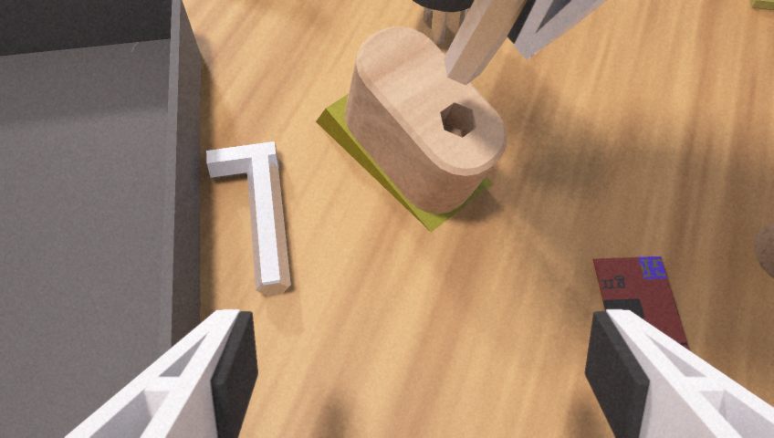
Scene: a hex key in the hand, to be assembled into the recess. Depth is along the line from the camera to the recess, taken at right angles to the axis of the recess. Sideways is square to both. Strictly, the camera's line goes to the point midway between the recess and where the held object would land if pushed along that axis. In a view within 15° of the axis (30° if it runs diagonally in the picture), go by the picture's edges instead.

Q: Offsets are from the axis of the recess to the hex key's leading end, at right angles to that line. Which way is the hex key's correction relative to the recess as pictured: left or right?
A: Right
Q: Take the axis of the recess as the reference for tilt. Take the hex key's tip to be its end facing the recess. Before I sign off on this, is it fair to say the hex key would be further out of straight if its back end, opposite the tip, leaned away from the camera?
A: No
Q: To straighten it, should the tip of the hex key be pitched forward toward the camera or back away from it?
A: The tip should be pitched forward toward the camera.
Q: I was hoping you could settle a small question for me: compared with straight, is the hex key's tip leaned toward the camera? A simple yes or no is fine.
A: No
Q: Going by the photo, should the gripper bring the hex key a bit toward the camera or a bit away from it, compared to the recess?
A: A bit toward the camera, 1.8 mm.
